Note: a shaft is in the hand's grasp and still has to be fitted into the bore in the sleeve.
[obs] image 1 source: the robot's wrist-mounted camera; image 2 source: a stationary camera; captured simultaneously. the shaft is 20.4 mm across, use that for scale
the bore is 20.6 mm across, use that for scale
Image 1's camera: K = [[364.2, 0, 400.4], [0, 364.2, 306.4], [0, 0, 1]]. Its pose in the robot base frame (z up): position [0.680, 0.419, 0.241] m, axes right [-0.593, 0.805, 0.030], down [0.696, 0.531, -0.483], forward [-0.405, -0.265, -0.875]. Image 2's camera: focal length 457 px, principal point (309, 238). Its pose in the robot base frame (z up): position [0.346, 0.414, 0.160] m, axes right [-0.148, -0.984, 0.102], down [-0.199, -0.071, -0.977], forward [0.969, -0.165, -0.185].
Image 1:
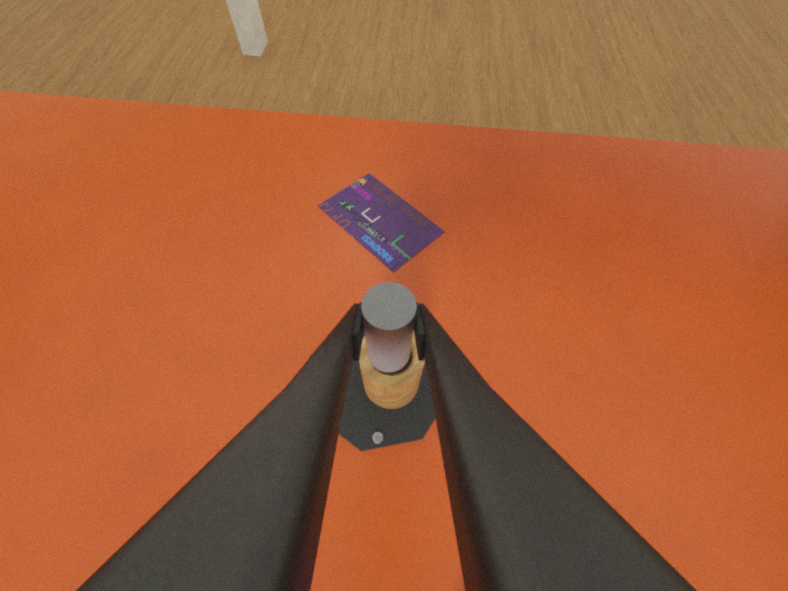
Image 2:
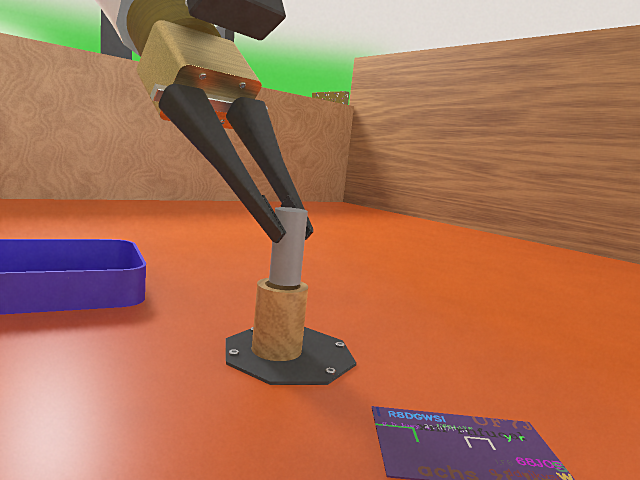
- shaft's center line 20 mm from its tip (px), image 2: (287, 250)
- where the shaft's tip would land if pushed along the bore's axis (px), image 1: (388, 353)
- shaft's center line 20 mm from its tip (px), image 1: (388, 334)
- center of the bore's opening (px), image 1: (392, 353)
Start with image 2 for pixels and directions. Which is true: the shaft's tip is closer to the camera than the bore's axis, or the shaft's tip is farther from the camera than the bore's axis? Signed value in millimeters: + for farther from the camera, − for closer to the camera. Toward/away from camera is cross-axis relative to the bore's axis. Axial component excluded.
1.3
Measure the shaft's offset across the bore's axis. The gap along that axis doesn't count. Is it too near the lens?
No
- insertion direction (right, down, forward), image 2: [-0.10, 0.98, 0.19]
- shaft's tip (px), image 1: (388, 352)
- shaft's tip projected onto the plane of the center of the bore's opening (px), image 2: (284, 284)
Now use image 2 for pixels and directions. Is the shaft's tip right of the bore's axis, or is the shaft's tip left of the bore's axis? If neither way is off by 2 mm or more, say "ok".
ok
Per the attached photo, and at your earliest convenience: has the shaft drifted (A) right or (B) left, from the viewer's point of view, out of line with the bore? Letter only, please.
A
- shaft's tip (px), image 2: (284, 281)
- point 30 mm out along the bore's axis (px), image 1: (392, 326)
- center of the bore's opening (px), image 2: (282, 284)
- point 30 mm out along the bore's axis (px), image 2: (287, 238)
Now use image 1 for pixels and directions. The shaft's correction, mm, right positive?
1.6 mm
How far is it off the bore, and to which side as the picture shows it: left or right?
1.6 mm to the left
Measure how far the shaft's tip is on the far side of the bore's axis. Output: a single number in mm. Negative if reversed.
-0.3
